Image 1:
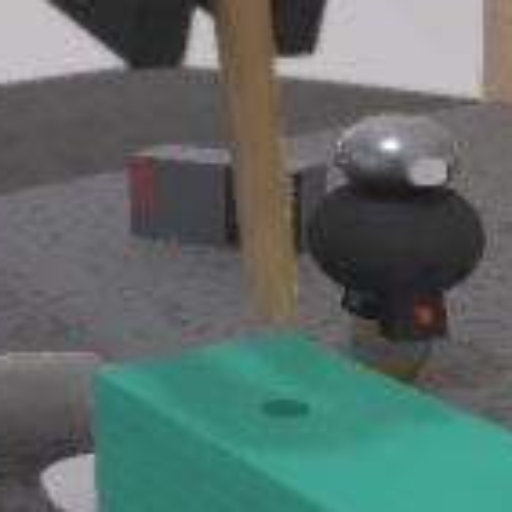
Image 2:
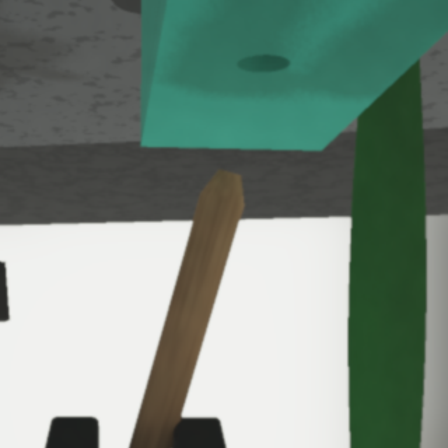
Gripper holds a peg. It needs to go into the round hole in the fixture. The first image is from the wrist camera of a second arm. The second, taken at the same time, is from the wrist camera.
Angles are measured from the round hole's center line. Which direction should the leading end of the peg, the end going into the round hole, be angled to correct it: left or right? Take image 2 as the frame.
left
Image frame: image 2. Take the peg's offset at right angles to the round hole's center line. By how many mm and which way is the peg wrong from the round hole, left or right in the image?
4 mm left
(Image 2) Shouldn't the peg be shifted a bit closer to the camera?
Yes
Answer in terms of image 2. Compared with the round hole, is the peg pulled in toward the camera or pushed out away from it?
Pushed out
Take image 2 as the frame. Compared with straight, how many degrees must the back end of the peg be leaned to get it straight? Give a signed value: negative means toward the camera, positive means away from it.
-10°
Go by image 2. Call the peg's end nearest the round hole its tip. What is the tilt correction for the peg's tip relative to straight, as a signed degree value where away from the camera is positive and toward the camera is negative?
+10°
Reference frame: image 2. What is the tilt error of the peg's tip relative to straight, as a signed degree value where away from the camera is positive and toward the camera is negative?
-10°
